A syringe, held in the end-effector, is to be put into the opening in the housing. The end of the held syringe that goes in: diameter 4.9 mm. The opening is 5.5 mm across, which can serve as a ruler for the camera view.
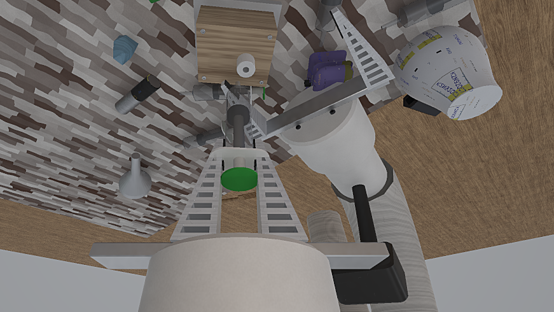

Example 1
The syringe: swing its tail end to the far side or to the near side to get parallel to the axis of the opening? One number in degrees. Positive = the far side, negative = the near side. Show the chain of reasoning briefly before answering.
If it were straight, the syringe would be seen about 35° from end-on
It's seen about 33° from end-on
Its tail end leans 35 - 33 = 2° to the near side, so its tip points to the far side
Answer: 2
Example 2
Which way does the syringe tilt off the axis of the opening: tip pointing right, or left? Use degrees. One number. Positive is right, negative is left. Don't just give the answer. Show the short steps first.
Tip at [237, 82]
50 mm back along its center line: [238, 122]
If it were straight, that would be at [237, 124]
The difference has a component of 1.2 px right
At about 1.4 px/mm, that's 1.2 / 1.4 = 0.9 mm
Its tail end leans asin(0.9 / 50) = 1° that way, so its tip points left
Answer: -1
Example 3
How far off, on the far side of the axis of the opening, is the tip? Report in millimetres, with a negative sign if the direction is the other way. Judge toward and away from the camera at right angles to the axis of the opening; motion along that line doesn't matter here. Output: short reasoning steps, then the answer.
Tip at [237, 82], opening at [245, 69]
Gap along the axis ≈ 10.1 mm
Pushed straight in, it lands at [237, 76]
Its miss has a component of 6.2 px to the far side
Scale that way ≈ 1.01 px/mm
Offset = 6.2 / 1.01 = 6.1 mm
Answer: 6.1
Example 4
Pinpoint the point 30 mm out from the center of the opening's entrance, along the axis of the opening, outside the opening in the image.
[246, 91]
